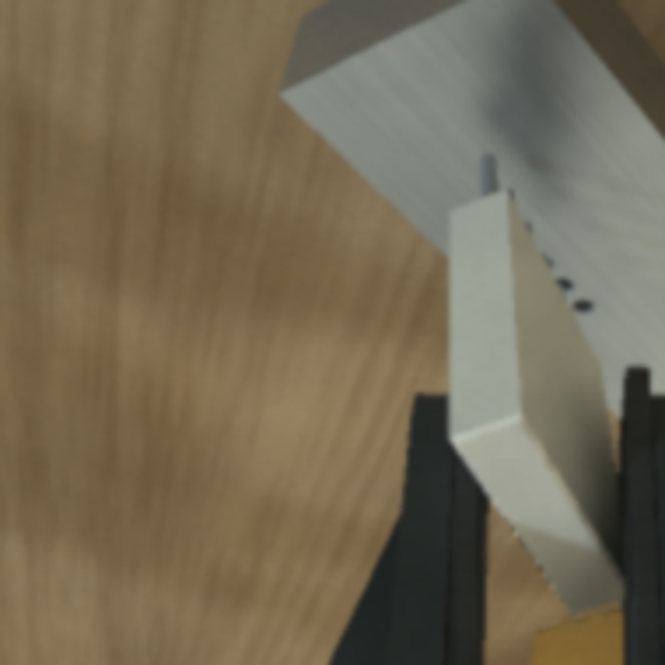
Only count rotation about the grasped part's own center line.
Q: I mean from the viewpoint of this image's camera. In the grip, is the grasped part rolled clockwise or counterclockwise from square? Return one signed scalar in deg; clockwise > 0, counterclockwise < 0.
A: -23
